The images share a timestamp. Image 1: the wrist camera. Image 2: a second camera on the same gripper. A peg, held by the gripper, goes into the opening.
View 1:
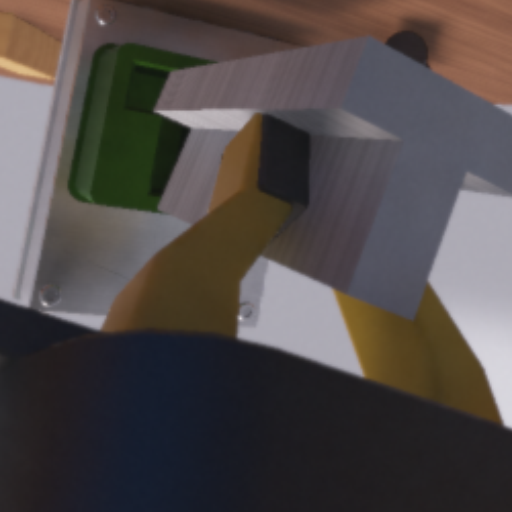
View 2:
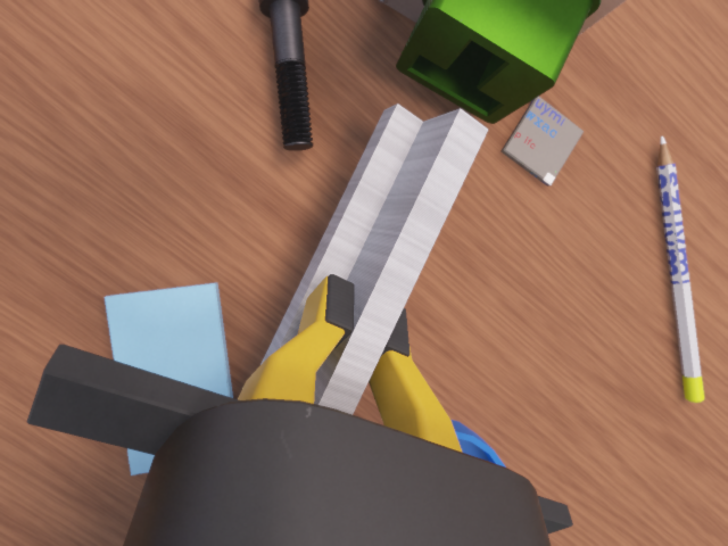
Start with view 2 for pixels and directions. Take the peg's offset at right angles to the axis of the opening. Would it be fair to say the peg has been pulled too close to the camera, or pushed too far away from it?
pulled
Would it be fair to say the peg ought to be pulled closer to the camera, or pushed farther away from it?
pushed
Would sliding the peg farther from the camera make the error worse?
No
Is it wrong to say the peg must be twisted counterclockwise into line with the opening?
No
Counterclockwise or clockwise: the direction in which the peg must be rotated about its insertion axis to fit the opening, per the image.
counterclockwise
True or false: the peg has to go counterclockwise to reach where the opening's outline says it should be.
True.
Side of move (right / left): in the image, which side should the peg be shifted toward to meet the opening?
Left
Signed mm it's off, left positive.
-1.1 mm
